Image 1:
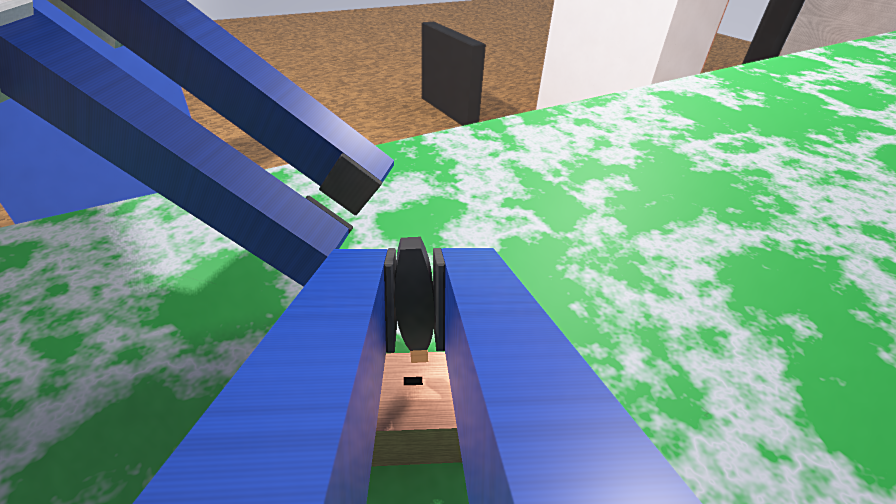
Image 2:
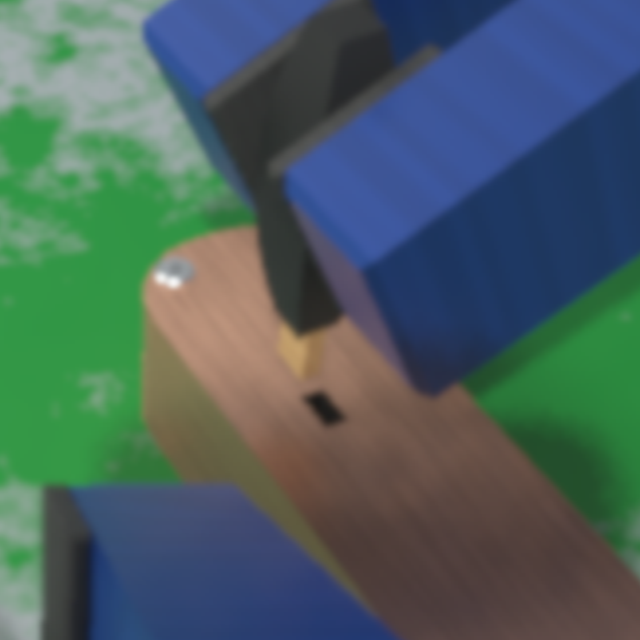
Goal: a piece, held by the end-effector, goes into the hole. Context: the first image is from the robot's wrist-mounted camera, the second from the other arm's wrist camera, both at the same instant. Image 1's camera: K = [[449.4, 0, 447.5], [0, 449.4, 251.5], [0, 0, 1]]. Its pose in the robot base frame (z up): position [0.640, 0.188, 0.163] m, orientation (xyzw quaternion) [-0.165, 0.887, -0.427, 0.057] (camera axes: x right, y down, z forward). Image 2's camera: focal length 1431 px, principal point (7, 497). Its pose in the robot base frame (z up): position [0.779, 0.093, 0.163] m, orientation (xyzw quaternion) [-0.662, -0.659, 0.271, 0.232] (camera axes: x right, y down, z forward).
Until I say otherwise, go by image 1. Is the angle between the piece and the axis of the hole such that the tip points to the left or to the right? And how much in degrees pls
Right, 3°
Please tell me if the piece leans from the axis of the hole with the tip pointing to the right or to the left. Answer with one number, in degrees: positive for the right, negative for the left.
+3
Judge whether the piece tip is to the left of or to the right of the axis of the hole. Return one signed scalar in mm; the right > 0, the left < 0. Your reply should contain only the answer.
+1.9
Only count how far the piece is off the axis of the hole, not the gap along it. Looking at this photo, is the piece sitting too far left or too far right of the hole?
It's sitting too far right.
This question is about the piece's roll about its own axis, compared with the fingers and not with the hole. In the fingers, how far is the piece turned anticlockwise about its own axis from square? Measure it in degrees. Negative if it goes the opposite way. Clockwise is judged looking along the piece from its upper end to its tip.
0
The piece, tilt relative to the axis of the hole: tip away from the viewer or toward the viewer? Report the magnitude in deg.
Toward, 2°
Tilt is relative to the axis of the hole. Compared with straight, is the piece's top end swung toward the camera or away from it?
The top end is swung away from the camera.
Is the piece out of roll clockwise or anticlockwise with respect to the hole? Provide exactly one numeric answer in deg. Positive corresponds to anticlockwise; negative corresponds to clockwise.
0
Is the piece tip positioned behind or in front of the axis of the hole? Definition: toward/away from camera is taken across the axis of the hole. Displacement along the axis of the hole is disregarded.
Behind
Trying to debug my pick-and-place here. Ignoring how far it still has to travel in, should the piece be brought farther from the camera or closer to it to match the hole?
Closer
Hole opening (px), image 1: (413, 381)
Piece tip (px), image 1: (419, 359)
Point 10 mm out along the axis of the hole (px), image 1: (412, 358)
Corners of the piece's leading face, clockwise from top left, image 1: (411, 357), (428, 356), (428, 362), (411, 363)
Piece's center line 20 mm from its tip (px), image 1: (415, 308)
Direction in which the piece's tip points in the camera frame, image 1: [0.01, 0.79, 0.61]
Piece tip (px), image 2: (298, 363)
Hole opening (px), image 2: (324, 408)
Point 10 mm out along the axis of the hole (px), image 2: (335, 337)
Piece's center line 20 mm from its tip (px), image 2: (320, 213)
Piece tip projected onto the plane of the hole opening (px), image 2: (293, 404)
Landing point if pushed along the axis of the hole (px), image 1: (419, 372)
